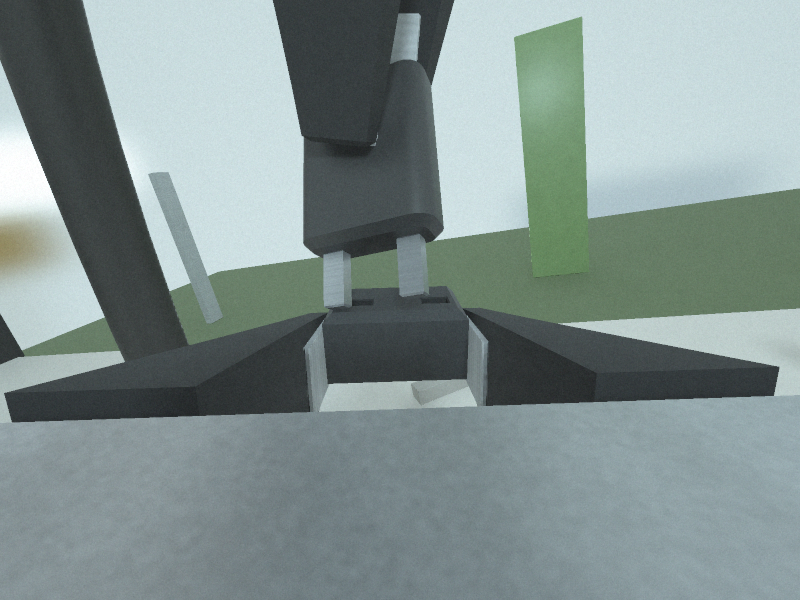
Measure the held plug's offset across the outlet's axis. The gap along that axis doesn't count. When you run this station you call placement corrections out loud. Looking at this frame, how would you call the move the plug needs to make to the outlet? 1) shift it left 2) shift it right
2
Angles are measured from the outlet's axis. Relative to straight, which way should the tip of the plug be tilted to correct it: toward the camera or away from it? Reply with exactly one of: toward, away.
away
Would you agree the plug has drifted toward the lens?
Yes
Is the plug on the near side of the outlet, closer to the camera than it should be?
Yes
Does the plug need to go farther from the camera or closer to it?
Farther from the camera, by 12.1 mm.
